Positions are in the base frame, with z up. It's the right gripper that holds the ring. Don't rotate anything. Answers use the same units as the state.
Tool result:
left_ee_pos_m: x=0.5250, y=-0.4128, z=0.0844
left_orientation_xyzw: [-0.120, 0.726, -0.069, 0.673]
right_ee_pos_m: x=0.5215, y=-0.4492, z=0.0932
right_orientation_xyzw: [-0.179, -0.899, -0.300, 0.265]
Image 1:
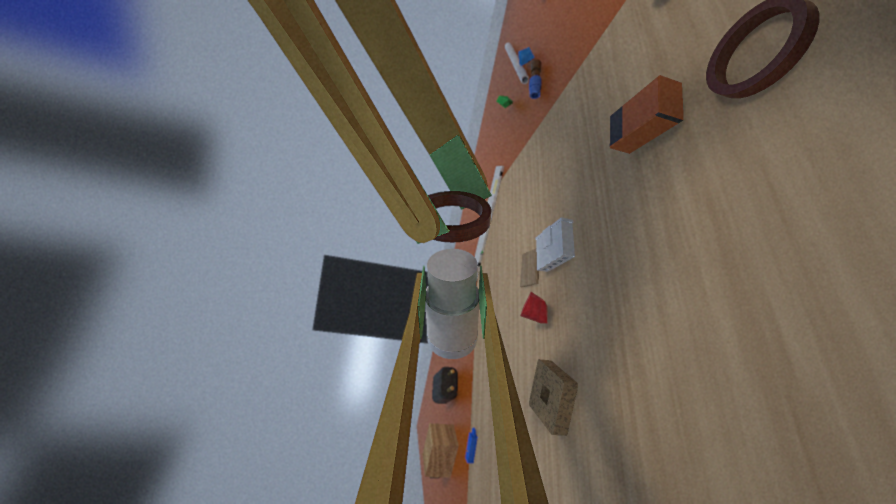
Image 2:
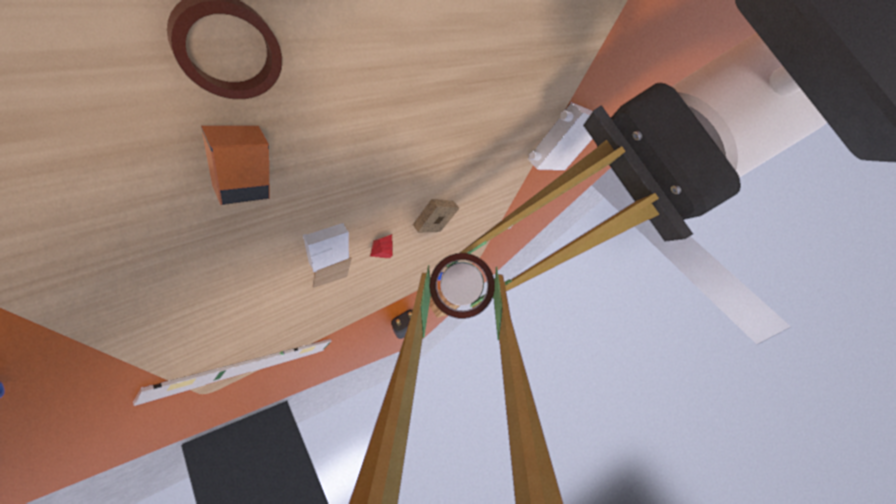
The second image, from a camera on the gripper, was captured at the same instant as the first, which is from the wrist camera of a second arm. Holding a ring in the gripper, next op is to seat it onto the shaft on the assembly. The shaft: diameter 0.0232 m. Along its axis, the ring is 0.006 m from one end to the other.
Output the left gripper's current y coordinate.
-0.4128
